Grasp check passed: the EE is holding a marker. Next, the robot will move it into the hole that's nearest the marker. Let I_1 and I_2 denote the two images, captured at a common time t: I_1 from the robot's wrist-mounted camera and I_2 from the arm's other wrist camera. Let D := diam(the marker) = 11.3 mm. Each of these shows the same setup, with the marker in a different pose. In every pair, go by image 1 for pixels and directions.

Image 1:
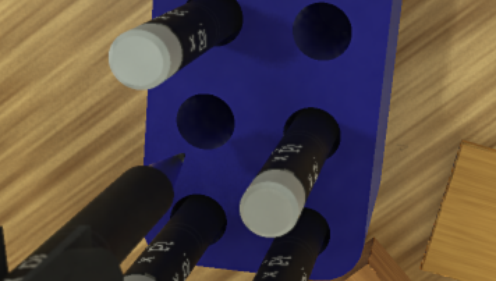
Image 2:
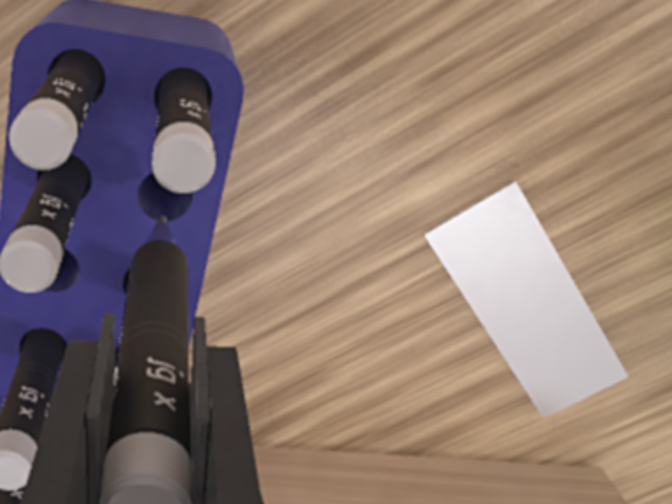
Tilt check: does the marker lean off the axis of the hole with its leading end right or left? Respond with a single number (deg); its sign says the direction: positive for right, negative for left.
0
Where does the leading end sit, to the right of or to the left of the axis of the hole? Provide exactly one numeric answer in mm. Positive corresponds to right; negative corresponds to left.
0.3
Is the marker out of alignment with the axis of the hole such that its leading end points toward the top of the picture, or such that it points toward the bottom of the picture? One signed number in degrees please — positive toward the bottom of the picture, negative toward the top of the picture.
0
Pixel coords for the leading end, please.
[182, 155]
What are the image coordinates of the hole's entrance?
[205, 121]

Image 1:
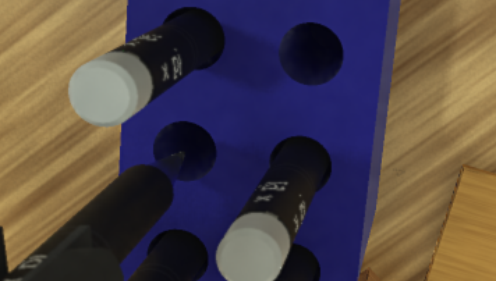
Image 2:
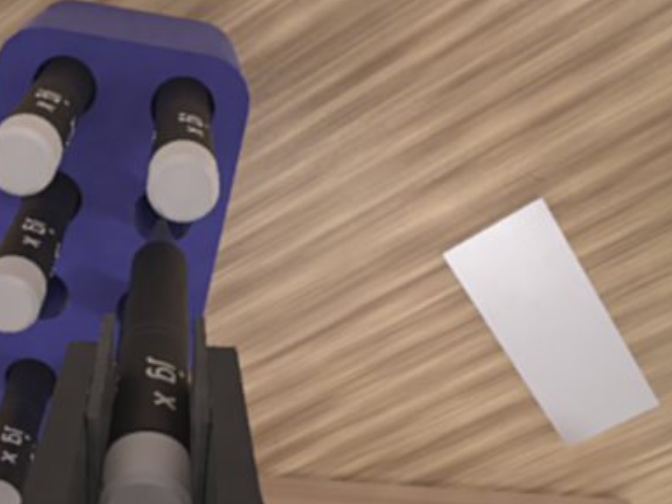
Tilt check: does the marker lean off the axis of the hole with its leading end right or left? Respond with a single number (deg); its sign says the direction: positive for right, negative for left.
0
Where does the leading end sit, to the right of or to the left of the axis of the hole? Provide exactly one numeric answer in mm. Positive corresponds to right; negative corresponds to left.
0.0
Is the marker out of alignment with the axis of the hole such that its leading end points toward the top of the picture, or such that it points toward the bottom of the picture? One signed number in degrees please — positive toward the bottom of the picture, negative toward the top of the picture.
0
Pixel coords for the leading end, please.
[182, 153]
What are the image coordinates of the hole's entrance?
[184, 151]

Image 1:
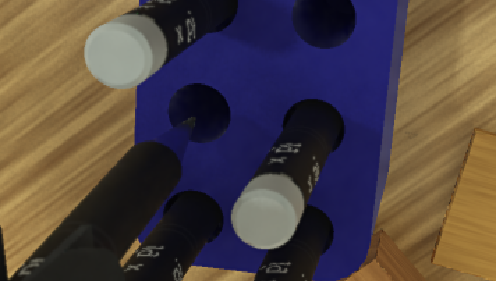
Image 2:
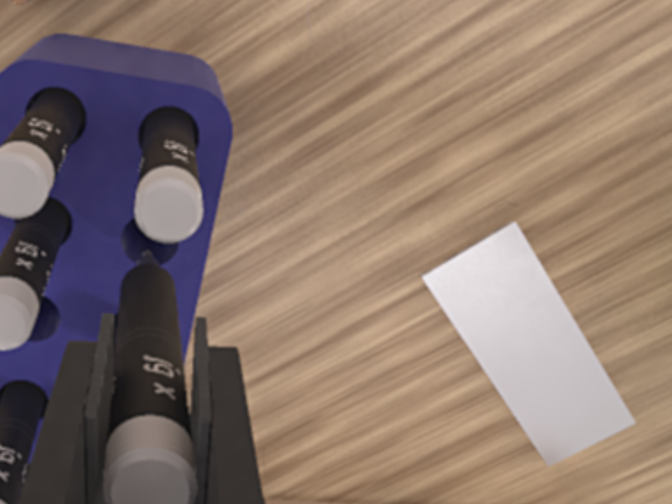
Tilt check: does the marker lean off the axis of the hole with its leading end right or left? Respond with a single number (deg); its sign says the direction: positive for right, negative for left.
2
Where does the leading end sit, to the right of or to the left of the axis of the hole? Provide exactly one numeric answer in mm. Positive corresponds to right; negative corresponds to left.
0.5
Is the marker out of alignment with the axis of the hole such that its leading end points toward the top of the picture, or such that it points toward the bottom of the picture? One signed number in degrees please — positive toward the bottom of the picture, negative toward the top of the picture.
-5
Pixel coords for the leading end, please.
[193, 119]
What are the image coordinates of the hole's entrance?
[199, 113]

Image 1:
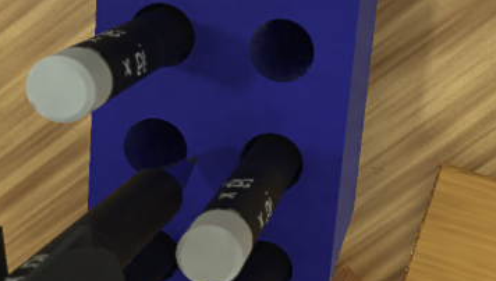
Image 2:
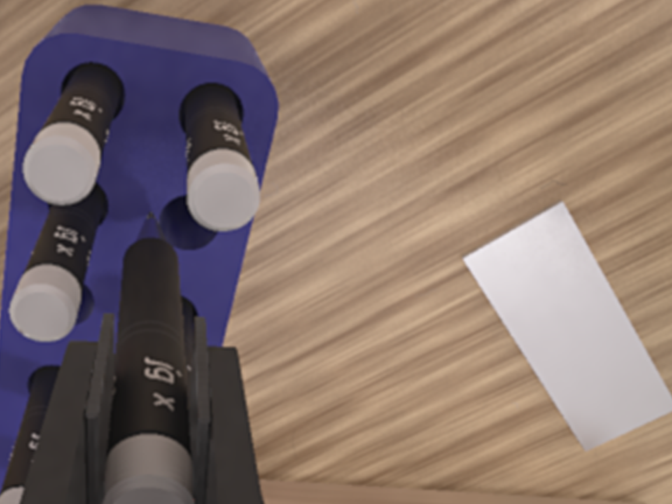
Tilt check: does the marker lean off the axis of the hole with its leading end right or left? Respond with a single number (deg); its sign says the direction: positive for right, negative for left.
2
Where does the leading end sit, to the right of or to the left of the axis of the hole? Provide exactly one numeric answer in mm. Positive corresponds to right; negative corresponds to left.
8.9
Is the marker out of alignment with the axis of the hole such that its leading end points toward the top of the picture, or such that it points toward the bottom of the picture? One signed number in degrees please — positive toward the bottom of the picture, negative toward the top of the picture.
1
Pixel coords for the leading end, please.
[194, 158]
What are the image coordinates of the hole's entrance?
[155, 148]
